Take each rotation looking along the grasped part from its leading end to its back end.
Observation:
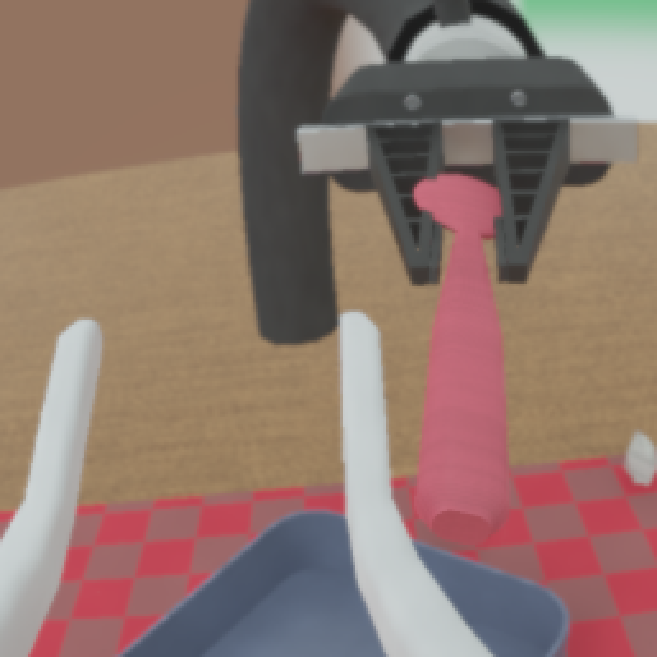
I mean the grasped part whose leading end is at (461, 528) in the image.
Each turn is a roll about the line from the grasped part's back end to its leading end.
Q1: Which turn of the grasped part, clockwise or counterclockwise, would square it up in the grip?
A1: counterclockwise

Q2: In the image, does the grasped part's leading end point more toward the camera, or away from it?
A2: toward
